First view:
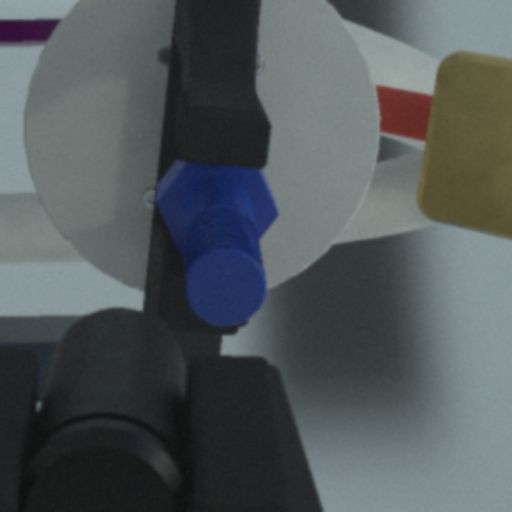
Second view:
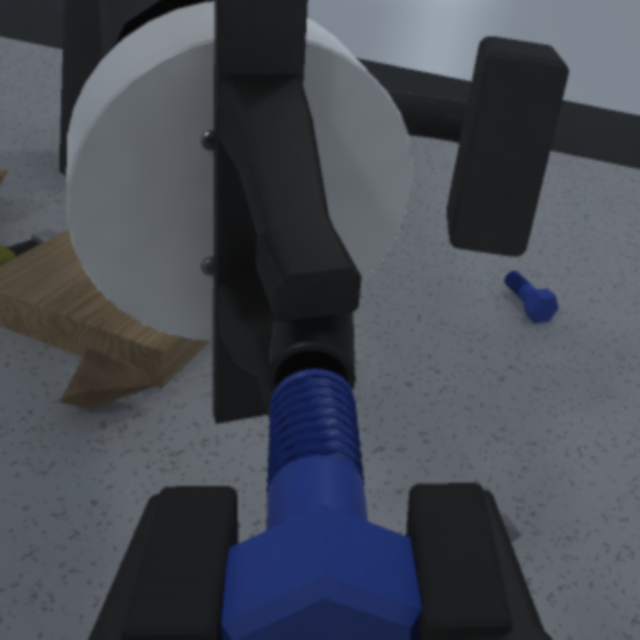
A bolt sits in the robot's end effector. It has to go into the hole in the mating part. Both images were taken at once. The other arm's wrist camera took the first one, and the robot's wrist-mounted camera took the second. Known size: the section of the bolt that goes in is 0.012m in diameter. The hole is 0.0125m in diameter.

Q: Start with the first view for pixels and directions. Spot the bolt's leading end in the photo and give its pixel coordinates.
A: (226, 289)

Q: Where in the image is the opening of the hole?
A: (118, 369)

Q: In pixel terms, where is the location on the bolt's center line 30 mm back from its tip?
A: (217, 204)

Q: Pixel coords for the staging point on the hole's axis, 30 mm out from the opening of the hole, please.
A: (131, 262)

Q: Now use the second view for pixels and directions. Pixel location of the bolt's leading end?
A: (312, 402)

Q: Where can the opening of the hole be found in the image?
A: (311, 380)

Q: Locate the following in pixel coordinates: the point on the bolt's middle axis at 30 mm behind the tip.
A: (320, 596)

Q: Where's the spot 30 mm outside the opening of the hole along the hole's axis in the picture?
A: (304, 523)

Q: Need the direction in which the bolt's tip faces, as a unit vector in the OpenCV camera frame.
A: [-0.12, -0.37, 0.92]

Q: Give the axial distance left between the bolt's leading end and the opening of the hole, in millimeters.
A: 22.1 mm

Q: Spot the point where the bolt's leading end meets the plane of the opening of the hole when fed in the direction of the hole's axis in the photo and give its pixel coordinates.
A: (316, 311)

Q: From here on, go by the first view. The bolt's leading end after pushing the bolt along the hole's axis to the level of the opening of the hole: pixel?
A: (238, 373)

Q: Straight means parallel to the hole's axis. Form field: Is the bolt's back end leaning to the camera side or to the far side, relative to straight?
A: The back end leans 3.1° to the camera side.

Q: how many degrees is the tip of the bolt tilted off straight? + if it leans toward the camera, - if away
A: -3.1°

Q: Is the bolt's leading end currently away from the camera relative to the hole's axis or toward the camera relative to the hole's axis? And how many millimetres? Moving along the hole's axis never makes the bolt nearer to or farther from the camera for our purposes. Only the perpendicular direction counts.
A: away, 0.8 mm

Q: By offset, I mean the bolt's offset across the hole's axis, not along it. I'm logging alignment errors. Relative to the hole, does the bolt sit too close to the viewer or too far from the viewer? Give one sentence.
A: It sits too far from the viewer.

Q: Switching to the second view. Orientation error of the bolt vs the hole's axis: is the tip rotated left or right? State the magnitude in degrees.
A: left, 3.1°
